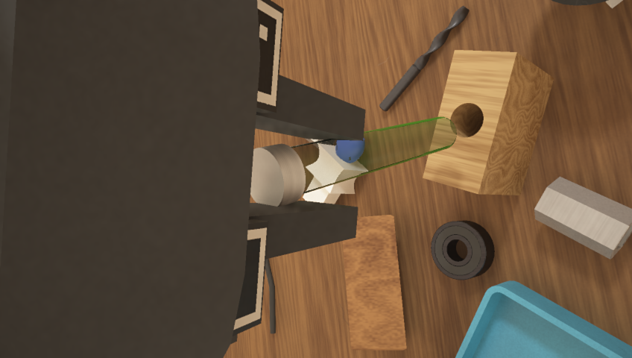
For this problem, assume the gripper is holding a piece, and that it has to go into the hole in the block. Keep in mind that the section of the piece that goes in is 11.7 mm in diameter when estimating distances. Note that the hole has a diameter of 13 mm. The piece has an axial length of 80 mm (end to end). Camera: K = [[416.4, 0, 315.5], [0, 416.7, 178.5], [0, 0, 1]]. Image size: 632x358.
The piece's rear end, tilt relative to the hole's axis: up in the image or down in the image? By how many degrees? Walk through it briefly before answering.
Leading end at (442, 132)
50 mm back along its center line: (350, 156)
If it were straight, that would be at (351, 111)
The difference has a component of 43.6 px down in the image
At about 3.72 px/mm, that's 43.6 / 3.72 = 11.7 mm
Its rear end leans asin(11.7 / 50) = 14° that way, so its leading end points up in the image
Answer: Down, 14 degrees
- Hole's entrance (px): (466, 120)
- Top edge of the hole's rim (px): (472, 103)
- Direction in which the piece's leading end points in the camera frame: [0.71, -0.20, 0.68]
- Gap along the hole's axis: 13.4 mm
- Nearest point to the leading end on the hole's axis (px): (449, 115)
